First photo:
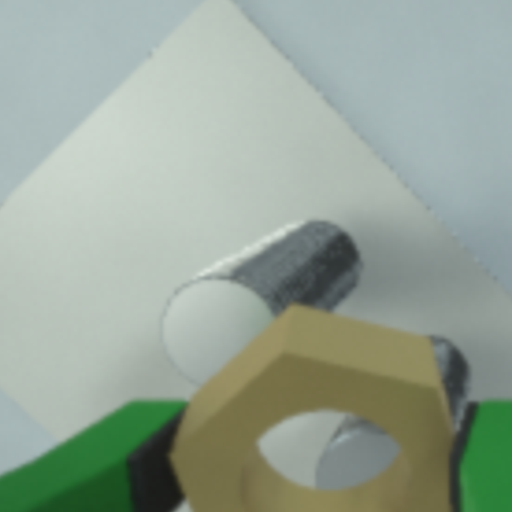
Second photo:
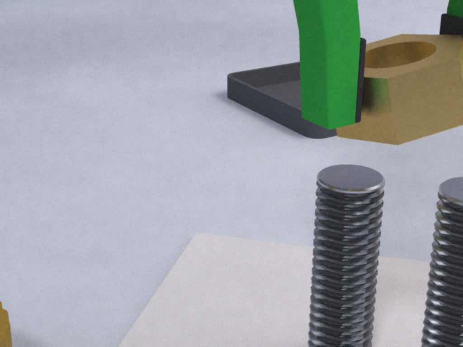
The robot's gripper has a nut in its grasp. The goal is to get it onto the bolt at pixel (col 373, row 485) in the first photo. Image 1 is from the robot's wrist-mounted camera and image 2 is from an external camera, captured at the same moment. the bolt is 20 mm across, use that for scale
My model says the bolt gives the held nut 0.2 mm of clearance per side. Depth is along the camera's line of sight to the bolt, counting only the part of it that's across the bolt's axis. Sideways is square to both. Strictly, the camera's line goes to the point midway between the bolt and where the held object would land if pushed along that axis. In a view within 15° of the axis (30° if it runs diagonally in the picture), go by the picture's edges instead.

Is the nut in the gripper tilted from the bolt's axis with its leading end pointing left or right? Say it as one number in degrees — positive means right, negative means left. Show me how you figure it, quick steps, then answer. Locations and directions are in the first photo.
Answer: Leading end at (331, 424)
10 mm back along its center line: (328, 459)
If it were straight, that would be at (313, 450)
The difference has a component of 17.5 px right
At about 7.89 px/mm, that's 17.5 / 7.89 = 2.2 mm
Its tail end leans asin(2.2 / 10) = 13° that way, so its leading end points left
So: -13
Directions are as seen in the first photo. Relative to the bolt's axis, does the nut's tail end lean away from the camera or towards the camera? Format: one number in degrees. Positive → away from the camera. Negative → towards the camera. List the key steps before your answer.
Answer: Leading end at (331, 424)
10 mm back along its center line: (328, 459)
If it were straight, that would be at (313, 450)
The difference has a component of 0.9 px away from the camera
At about 7.25 px/mm, that's 0.9 / 7.25 = 0.1 mm
Its tail end leans asin(0.1 / 10) = 1° that way, so its leading end points towards the camera
So: 1
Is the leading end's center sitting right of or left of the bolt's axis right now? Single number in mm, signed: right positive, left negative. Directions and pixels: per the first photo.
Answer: -9.8
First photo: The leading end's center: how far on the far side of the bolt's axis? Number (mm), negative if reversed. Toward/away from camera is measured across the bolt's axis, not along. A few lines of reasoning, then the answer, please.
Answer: The first photo: leading end at (331, 424), bolt at (373, 485)
The second photo: leading end at (404, 117), bolt at (350, 176)
Let g be the gap along the axis, d the offset away from the first photo's camera, and s the offset to the right in the first photo
s ≈ -9.8 mm
In the first photo it looks -5.0 mm out along the axis: 0.43 g + 0.9 d + 0.06 s = -5.0
In the second photo it looks 16.0 mm out along the axis: 0.92 g + 0.38 d - 0.07 s = 16.0
Solving: g = 23.3 mm, d = -16.0 mm
So: -16.0
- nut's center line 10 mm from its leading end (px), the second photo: (398, 80)
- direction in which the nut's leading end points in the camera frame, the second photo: [0.21, 0.90, 0.37]
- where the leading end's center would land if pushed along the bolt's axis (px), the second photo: (397, 198)
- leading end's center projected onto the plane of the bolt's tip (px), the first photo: (365, 376)
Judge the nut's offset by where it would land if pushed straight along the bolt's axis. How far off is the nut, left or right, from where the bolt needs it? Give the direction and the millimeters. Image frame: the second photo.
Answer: 13.0 mm right
